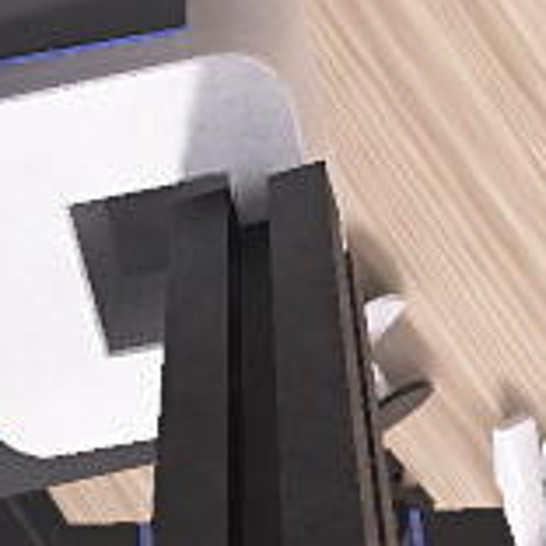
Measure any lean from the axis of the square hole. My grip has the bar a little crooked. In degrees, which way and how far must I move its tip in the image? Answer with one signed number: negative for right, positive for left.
-2°
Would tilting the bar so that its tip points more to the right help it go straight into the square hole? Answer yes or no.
yes
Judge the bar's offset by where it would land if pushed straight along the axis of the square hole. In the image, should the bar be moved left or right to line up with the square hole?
Left
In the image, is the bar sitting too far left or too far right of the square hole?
Right
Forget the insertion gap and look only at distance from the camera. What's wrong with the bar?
Too close to the camera.
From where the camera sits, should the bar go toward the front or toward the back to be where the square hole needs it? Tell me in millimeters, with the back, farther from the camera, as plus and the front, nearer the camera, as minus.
+3.1 mm
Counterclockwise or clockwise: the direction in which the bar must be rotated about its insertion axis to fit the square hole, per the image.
clockwise
